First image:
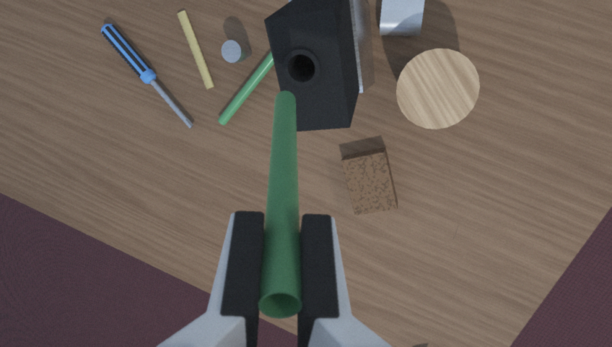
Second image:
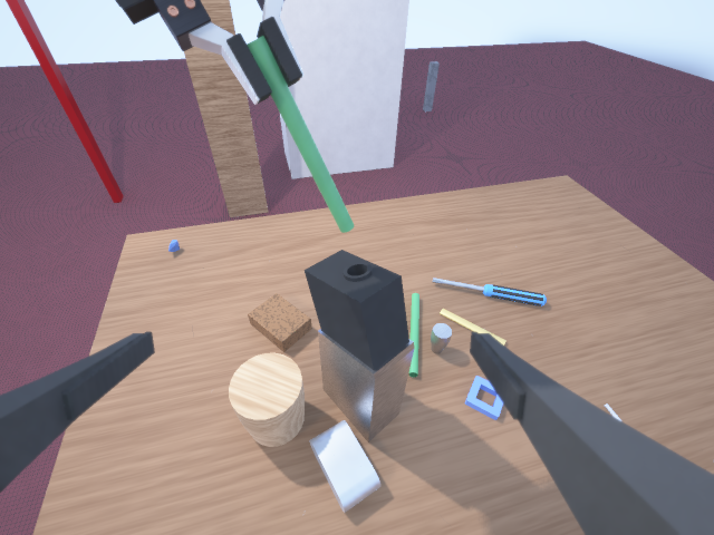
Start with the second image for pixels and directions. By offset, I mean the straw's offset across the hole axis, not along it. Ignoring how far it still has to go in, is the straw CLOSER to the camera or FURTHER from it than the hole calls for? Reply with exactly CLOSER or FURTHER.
FURTHER

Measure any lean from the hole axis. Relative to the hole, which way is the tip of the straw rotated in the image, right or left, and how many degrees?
Right, 13.3 degrees

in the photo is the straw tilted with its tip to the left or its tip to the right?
right

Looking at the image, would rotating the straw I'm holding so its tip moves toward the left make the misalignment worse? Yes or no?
No

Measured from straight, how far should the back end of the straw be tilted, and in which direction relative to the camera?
5.1°, away from the camera

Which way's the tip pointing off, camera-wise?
Away from the camera.

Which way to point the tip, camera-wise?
Toward the camera.

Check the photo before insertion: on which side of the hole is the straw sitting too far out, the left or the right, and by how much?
The left, 1 mm
